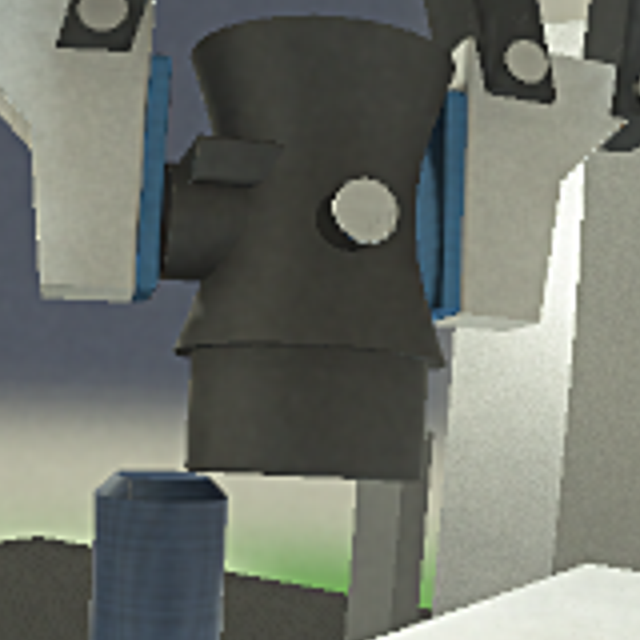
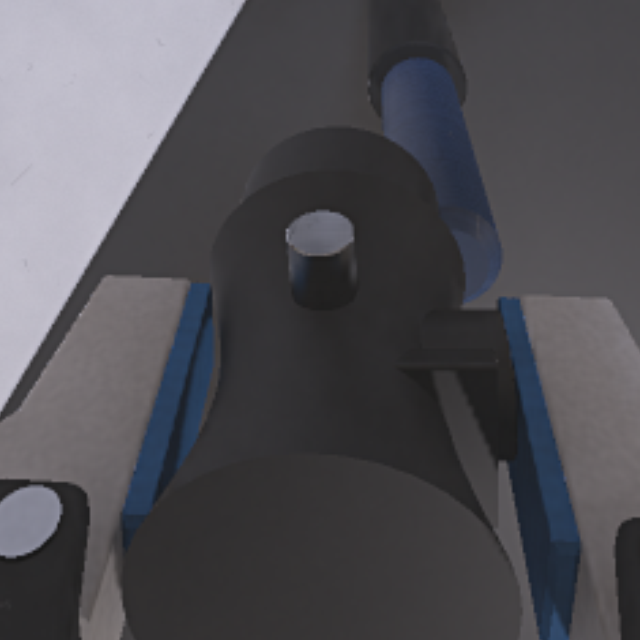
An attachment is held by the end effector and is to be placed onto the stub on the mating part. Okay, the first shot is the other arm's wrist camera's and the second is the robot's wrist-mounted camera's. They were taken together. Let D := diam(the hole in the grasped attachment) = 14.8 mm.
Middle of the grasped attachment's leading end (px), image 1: [303, 476]
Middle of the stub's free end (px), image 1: [162, 474]
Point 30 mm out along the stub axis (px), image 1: [180, 181]
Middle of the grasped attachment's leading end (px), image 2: [339, 212]
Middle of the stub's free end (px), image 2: [447, 266]
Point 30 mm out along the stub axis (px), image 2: [486, 488]
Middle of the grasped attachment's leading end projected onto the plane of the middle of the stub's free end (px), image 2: [340, 207]
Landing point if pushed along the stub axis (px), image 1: [302, 488]
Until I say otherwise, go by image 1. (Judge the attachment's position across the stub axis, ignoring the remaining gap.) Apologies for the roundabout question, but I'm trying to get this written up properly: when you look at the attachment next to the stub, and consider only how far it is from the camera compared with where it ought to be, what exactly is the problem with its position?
It's too close to the camera
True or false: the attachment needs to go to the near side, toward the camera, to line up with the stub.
False
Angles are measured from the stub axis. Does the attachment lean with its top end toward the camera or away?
away
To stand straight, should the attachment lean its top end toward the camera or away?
toward
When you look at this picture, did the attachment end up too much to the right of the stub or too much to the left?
right
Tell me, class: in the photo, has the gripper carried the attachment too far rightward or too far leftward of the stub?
It has carried it too far rightward.
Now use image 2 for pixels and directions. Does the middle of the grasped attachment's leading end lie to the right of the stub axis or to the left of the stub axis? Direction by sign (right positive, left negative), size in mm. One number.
-12.4
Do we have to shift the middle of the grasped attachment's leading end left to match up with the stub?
No
